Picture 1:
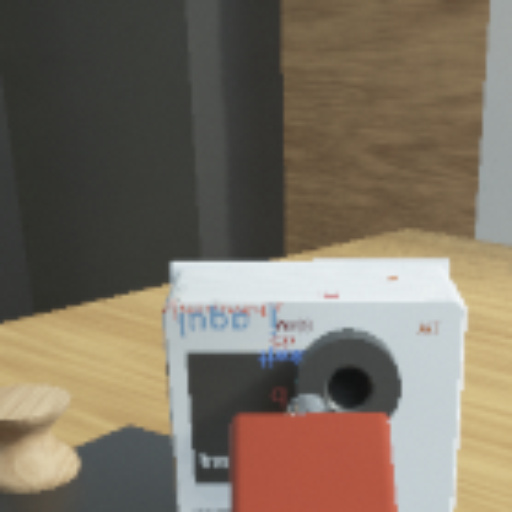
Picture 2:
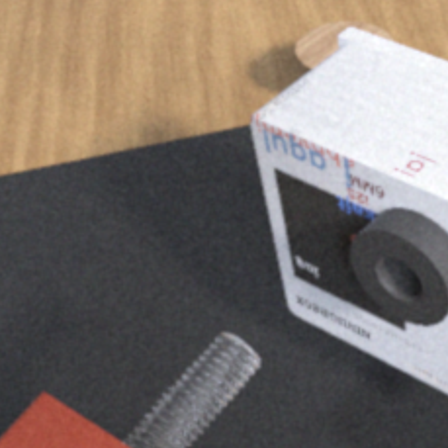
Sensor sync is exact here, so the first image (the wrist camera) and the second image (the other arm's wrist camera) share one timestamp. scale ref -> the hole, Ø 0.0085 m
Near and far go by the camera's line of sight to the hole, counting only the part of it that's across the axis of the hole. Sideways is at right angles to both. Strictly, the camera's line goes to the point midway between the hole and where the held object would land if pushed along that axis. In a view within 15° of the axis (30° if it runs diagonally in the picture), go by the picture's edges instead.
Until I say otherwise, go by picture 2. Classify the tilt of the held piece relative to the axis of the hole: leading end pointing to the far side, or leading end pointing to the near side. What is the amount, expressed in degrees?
near side, 6 degrees
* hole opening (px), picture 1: [348, 389]
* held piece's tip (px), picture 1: [308, 414]
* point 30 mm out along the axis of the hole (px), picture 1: [358, 446]
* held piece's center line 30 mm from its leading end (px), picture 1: [311, 506]
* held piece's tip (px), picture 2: [241, 349]
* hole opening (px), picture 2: [399, 280]
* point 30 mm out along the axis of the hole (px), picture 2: [290, 397]
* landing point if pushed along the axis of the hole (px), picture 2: [356, 235]
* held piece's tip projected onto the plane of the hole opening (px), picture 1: [304, 361]
